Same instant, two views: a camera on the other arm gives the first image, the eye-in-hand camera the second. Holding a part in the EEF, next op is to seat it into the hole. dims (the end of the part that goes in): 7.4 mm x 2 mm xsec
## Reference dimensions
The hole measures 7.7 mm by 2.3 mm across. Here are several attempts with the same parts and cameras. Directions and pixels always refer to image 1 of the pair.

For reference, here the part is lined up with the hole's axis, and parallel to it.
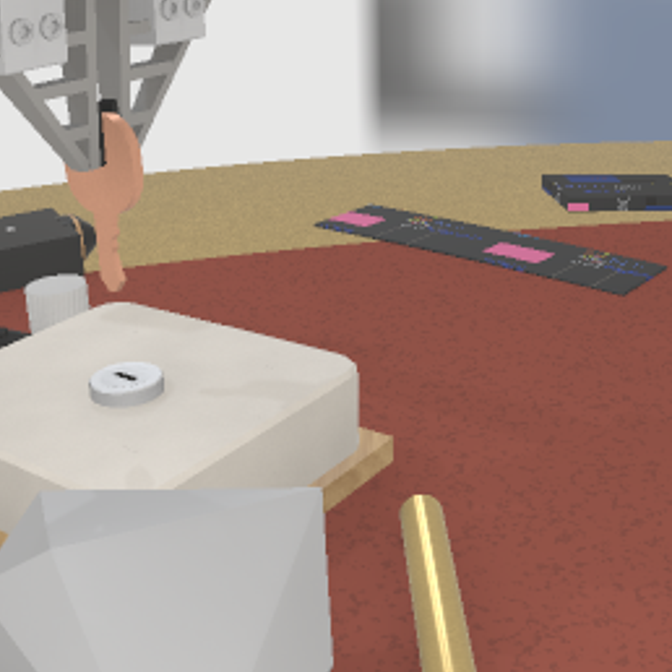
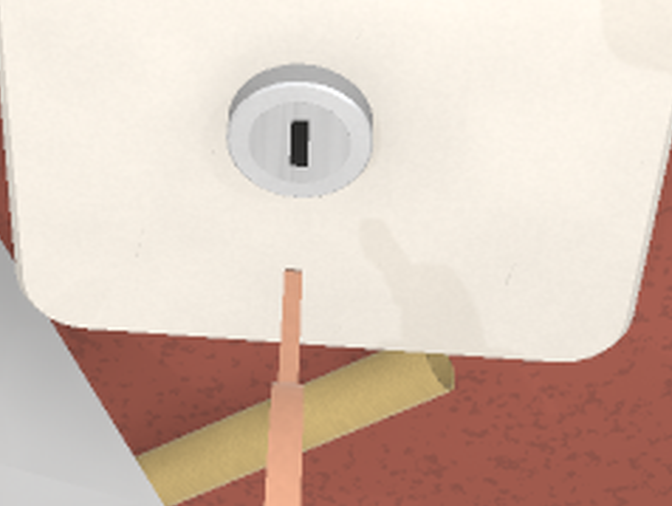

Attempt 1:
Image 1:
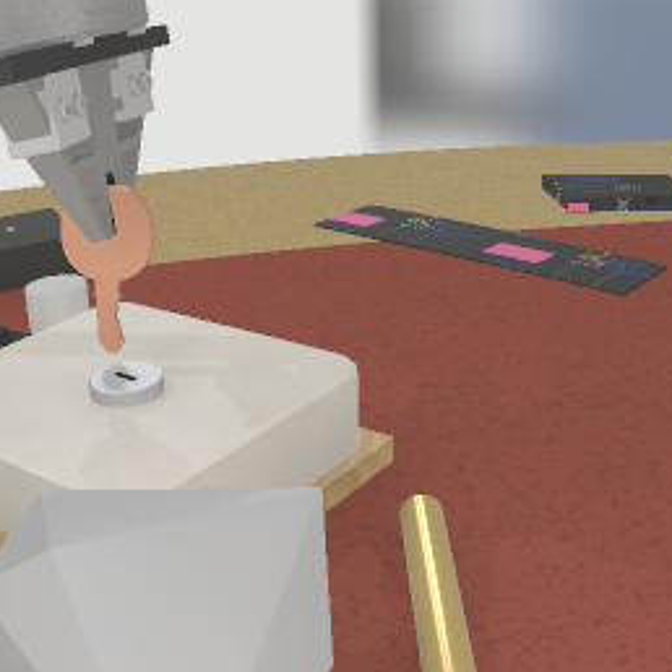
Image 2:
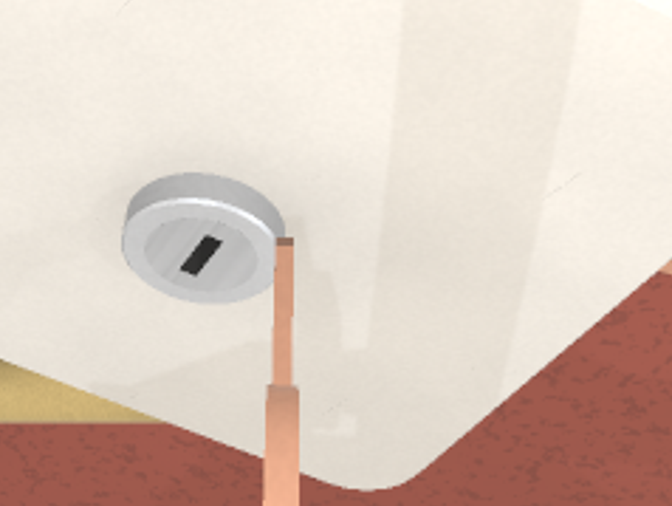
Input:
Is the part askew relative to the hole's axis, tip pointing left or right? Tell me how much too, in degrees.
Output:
3.5° left

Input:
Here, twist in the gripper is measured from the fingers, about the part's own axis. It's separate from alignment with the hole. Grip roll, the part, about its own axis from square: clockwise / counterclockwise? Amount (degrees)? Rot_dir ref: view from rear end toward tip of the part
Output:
0.2° counterclockwise

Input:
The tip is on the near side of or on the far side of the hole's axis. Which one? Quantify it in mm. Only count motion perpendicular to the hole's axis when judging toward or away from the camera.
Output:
12 mm to the far side

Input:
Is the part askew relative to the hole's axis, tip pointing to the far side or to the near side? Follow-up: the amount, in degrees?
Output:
2.8° to the near side

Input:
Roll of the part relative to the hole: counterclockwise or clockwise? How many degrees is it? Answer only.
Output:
25.7° counterclockwise

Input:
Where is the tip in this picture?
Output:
[113, 351]

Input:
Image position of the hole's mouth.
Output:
[125, 376]

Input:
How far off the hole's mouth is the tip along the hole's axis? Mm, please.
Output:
2 mm

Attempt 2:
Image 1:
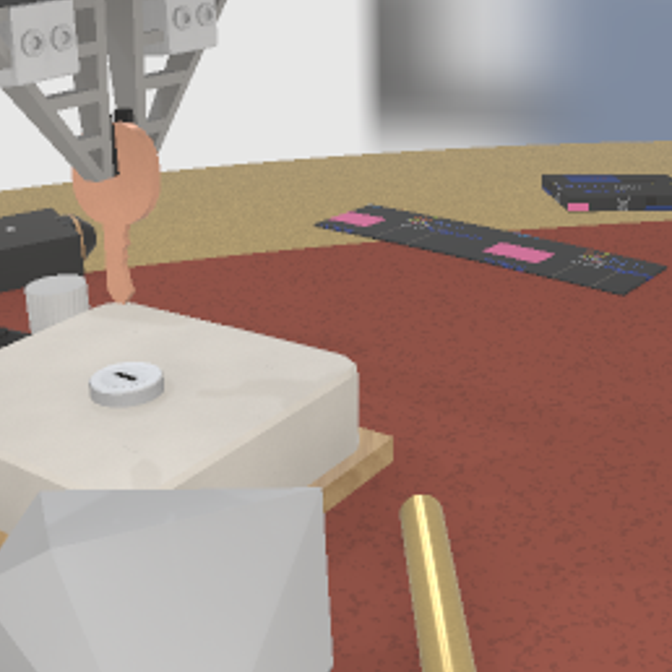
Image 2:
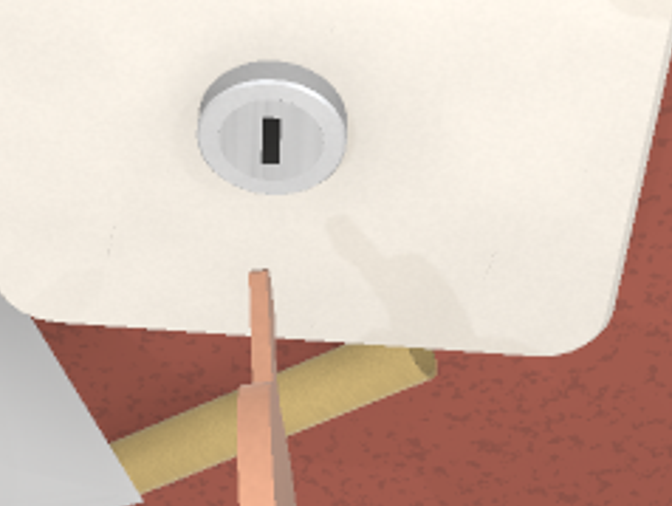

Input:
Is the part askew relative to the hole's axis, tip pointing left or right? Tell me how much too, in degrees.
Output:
2.4° left

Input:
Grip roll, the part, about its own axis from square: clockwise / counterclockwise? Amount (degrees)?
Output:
9.4° counterclockwise

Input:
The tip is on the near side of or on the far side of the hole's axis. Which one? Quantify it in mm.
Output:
2 mm to the near side

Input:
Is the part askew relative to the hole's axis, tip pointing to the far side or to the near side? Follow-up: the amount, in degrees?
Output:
5.2° to the near side

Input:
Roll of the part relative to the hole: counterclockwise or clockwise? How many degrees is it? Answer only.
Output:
9.3° counterclockwise

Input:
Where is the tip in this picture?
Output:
[122, 302]

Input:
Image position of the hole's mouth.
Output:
[125, 376]

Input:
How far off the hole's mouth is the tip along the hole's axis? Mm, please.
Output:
20 mm

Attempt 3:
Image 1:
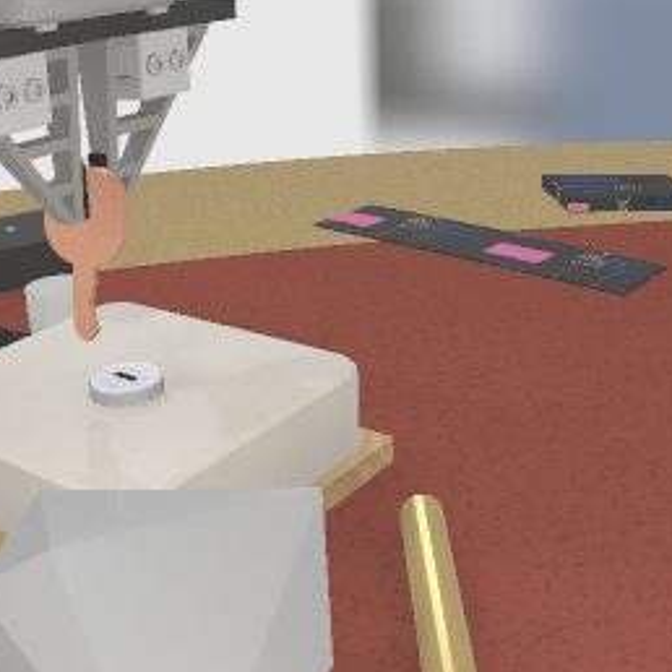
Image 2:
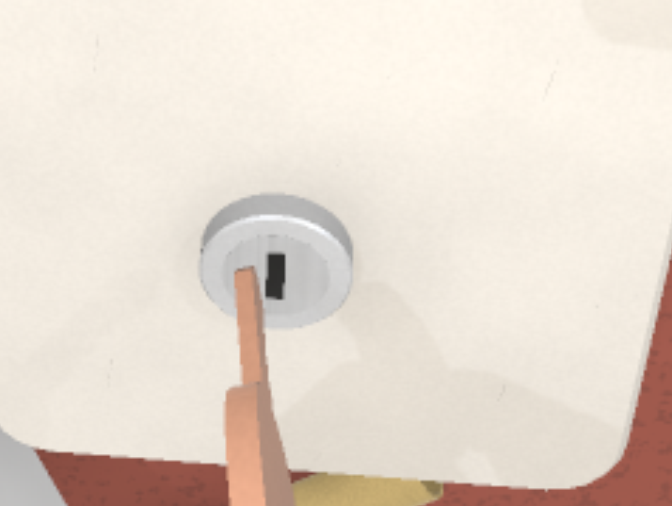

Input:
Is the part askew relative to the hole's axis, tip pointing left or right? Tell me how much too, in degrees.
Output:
5.9° left

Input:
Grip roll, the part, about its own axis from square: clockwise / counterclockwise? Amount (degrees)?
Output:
12.9° counterclockwise

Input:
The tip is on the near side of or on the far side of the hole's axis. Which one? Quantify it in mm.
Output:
5 mm to the far side

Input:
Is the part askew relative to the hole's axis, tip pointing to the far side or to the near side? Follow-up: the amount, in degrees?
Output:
4.7° to the near side

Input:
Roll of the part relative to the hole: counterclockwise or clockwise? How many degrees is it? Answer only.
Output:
12.9° counterclockwise

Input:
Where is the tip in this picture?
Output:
[88, 339]

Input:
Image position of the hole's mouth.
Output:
[125, 376]

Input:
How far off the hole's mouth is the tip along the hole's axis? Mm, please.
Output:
9 mm
